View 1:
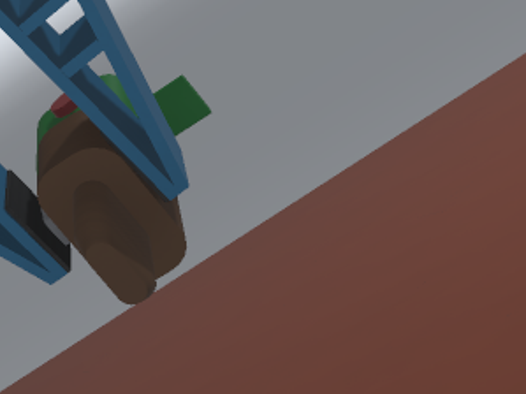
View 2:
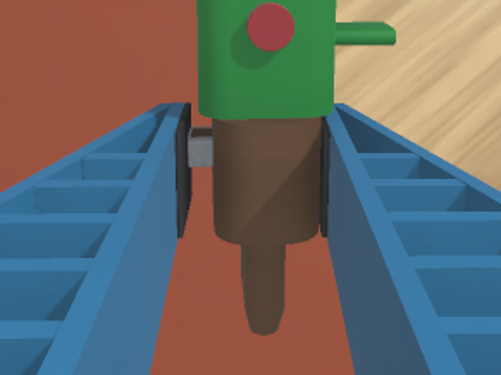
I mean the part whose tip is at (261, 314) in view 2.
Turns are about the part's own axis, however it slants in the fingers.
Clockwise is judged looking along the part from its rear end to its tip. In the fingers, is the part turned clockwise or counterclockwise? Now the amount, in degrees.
4° counterclockwise

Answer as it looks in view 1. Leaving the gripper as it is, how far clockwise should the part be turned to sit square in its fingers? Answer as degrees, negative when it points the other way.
-4

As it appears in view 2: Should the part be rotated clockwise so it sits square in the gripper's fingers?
Yes
